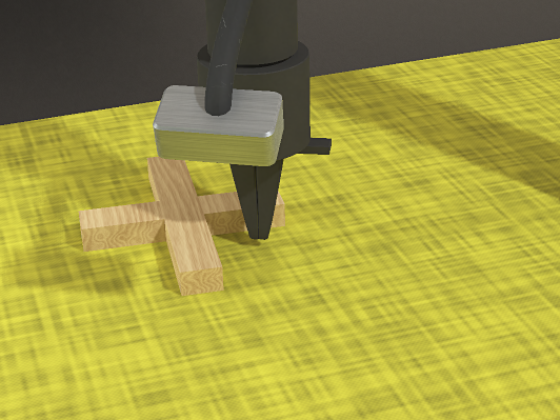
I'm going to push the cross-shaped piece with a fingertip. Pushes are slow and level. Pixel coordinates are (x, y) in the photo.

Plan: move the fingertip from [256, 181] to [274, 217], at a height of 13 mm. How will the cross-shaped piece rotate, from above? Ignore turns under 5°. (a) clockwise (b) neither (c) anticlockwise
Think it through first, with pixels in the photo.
In the photo, it goes mostly down.
The center of mass is at [182, 218]. Projected to the push's height, it's at [181, 213].
The push's line passes right of the center of mass.
Pushing down, right of the center of mass, turns it clockwise.
Answer: a
